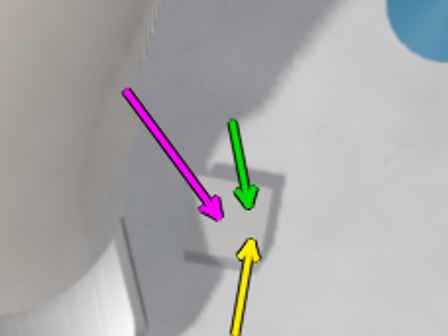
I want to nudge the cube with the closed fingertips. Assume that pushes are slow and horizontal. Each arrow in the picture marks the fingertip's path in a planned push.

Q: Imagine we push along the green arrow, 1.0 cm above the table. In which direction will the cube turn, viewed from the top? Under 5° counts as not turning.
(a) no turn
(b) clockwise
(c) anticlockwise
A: b
